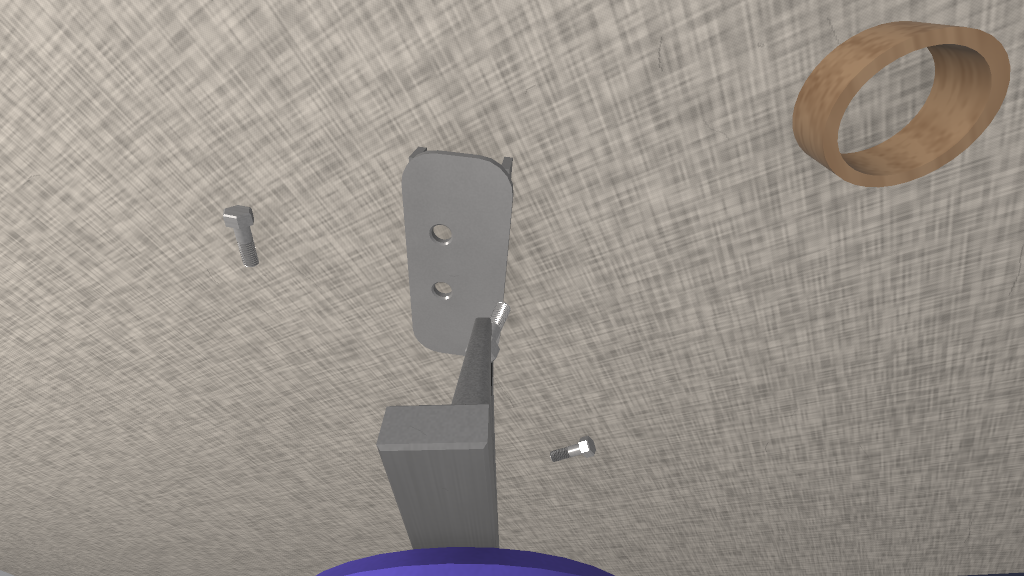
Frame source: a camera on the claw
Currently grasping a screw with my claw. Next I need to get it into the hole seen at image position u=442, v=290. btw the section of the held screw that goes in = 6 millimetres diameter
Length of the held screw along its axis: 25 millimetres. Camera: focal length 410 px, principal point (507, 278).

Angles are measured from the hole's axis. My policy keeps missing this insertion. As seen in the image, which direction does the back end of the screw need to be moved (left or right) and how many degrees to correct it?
Right, 10 degrees

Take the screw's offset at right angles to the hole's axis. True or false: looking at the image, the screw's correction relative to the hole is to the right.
False

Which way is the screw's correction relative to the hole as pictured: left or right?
Left

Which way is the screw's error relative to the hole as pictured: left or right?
Right

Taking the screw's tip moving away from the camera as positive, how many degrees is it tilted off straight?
-4°
